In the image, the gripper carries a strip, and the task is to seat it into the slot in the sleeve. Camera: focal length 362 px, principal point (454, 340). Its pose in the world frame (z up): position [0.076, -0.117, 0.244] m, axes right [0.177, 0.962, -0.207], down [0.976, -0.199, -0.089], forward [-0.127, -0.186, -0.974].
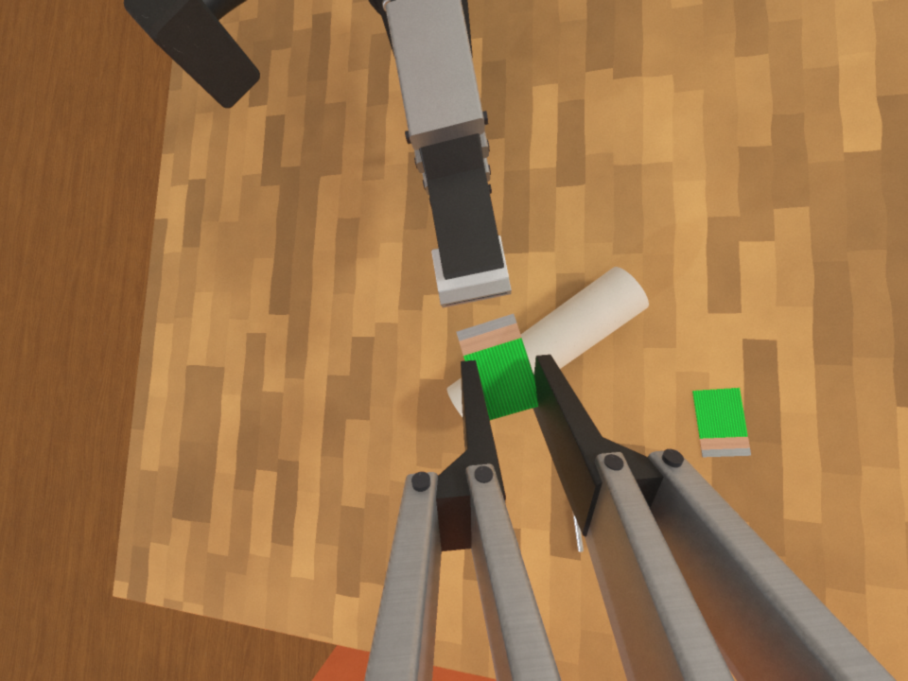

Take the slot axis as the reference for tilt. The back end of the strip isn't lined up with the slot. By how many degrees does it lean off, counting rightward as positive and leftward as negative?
+6.6°
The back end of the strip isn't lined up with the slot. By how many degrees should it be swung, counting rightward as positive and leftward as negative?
-6.6°
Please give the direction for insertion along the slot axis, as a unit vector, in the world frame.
[-1.00, 0.00, -0.06]
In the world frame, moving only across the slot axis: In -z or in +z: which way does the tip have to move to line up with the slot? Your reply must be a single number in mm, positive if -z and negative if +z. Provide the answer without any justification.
+0.8
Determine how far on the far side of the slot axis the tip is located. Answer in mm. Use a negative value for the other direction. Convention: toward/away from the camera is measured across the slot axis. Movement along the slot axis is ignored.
-1.0
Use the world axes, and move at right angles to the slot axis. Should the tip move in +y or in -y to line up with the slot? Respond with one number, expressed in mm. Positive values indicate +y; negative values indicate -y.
-1.8
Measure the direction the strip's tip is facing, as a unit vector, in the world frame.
[-0.99, -0.11, -0.05]
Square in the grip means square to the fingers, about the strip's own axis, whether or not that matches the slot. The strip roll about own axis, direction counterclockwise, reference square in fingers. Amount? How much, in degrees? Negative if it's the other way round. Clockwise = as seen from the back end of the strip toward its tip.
+11.8
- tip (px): (484, 322)
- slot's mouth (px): (476, 299)
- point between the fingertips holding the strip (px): (504, 383)
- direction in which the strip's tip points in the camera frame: [-0.28, -0.94, 0.20]
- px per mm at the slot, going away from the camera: 0.7
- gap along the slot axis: 10.5 mm
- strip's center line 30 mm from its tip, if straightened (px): (498, 398)
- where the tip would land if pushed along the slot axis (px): (480, 297)
